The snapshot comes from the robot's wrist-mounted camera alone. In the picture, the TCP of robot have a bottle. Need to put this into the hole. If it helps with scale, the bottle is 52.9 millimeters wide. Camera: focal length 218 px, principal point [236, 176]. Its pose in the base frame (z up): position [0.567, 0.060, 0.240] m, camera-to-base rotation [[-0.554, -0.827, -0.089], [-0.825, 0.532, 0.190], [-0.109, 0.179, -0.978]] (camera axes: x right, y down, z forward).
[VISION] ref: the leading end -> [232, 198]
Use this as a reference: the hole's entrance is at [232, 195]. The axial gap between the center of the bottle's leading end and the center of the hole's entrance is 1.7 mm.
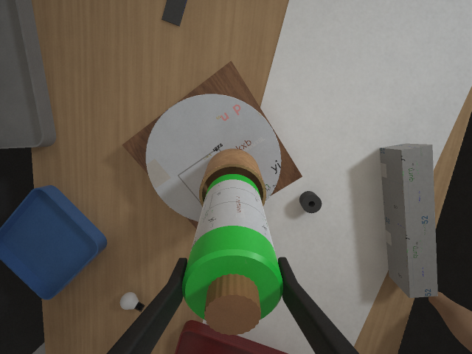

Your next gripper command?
It's lined up and straight, so push it straight in.

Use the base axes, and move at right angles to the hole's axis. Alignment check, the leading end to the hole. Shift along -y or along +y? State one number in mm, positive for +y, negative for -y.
-1.0

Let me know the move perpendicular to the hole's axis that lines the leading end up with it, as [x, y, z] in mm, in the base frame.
[1.7, -1.0, 0.4]

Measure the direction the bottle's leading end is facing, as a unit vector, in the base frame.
[0.21, 0.00, -0.98]

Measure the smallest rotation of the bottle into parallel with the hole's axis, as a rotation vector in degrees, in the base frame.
[0, 0, 0]

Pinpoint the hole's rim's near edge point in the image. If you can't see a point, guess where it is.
[232, 166]

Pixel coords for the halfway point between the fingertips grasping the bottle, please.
[232, 267]

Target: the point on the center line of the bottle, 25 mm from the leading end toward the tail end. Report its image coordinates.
[232, 210]

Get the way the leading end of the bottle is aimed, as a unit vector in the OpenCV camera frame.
[-0.01, -0.35, 0.94]

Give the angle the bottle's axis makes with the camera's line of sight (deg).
26.2 degrees

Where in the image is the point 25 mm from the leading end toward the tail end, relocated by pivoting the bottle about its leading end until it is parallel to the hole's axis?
[232, 210]

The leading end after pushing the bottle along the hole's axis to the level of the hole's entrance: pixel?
[232, 197]
